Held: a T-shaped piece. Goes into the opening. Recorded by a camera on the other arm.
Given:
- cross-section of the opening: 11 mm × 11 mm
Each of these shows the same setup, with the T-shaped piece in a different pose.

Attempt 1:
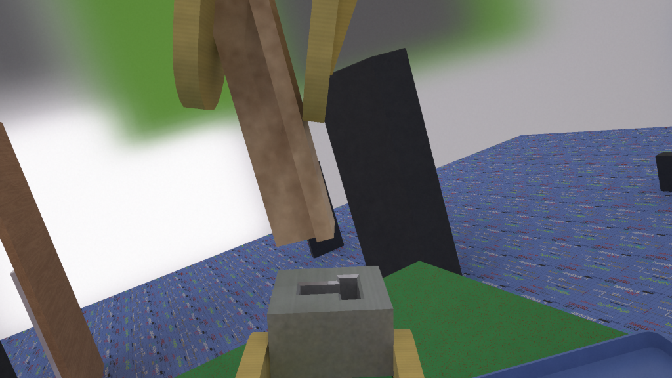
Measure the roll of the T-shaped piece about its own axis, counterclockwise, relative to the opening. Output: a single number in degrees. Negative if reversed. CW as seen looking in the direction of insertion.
-2
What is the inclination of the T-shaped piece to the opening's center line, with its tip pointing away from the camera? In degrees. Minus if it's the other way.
0
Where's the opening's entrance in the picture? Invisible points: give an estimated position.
(329, 287)
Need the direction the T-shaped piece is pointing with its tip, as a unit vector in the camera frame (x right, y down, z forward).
[0.25, 0.95, 0.19]
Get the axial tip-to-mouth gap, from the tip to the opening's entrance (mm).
10.0

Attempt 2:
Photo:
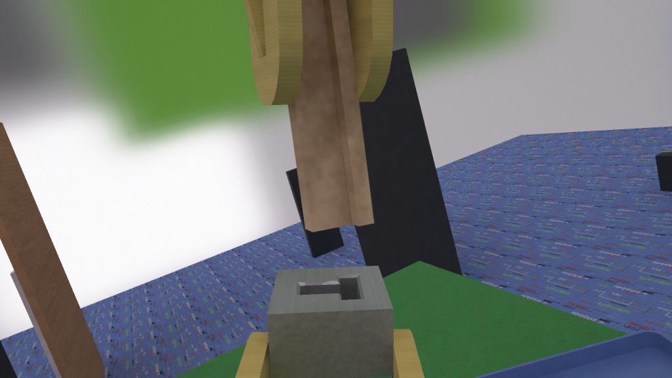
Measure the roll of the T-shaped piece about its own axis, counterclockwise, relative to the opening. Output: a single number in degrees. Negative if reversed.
19
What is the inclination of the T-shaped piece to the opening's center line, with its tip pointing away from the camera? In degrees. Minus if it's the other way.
-5
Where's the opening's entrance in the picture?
(329, 287)
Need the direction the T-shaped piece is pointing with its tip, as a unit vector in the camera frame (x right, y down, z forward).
[0.13, 0.99, 0.10]
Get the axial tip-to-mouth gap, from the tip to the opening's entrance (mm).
11.4

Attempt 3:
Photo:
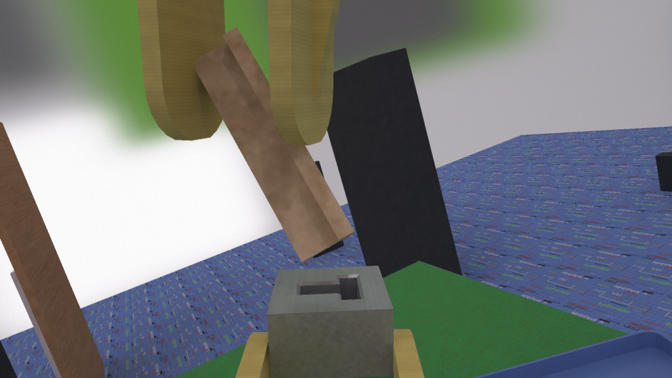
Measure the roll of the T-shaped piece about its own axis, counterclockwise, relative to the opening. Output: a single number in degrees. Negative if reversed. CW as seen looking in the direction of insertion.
1
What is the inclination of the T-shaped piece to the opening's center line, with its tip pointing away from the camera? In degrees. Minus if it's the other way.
-20
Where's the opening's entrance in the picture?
(329, 287)
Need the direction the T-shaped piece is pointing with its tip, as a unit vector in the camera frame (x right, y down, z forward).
[0.50, 0.86, -0.13]
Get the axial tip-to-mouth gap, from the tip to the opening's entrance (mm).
8.3

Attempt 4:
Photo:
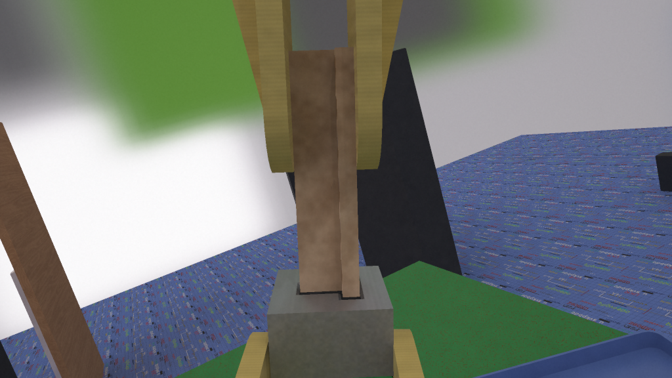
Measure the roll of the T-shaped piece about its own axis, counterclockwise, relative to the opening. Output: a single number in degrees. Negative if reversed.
0
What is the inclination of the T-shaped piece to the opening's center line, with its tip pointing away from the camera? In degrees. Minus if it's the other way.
0
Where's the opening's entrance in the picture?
(329, 287)
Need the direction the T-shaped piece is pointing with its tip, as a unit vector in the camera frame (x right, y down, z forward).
[0.03, 0.98, 0.18]
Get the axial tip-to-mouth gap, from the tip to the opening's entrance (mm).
0.1

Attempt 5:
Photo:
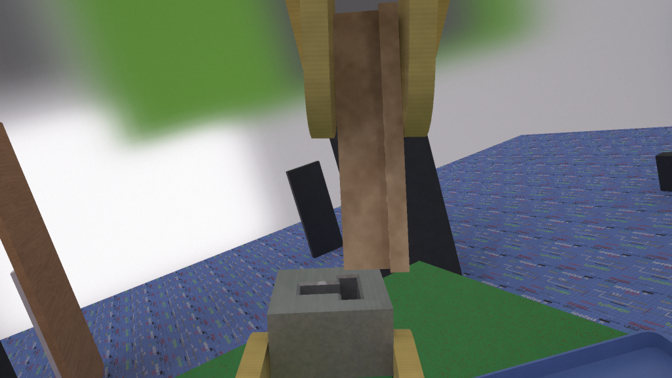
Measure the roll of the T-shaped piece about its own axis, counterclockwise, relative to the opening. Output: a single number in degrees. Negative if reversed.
-6
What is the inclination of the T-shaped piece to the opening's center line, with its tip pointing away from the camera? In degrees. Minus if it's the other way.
-9
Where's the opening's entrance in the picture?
(329, 287)
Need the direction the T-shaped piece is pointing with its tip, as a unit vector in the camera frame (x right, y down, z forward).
[0.05, 1.00, 0.03]
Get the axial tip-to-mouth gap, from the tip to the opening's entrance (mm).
6.1

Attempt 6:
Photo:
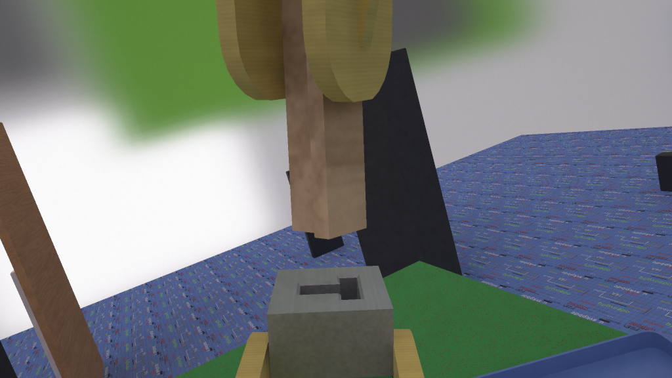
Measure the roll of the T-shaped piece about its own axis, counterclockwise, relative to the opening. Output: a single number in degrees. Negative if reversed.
-39
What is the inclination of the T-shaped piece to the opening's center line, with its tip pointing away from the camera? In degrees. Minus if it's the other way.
-5
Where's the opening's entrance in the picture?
(329, 287)
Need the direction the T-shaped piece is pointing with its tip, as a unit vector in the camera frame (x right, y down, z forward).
[0.04, 0.99, 0.10]
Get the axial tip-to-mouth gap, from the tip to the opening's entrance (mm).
12.0

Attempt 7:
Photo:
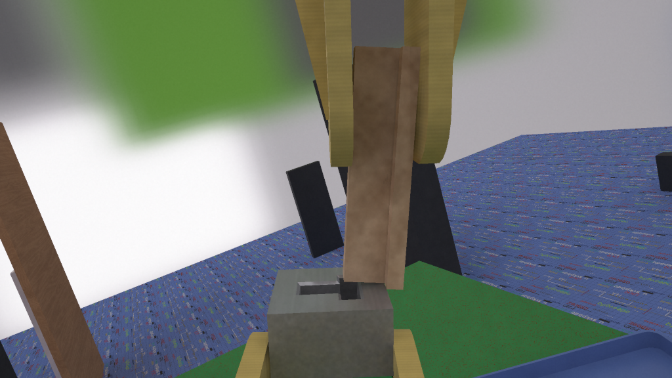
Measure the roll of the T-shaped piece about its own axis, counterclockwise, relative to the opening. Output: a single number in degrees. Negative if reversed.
0
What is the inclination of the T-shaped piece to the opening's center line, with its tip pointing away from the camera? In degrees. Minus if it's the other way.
0
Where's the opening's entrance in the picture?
(329, 287)
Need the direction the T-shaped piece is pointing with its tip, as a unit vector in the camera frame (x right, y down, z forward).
[-0.04, 0.98, 0.19]
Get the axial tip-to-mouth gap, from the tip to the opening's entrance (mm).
0.6

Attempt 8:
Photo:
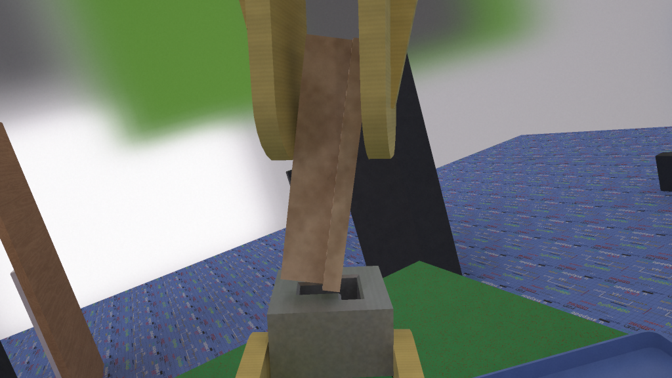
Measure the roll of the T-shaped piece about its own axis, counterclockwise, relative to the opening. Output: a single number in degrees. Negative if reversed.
-1
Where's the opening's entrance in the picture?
(329, 287)
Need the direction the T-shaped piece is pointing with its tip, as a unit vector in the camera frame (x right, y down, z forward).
[-0.12, 0.98, 0.18]
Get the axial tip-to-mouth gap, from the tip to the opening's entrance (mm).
2.3
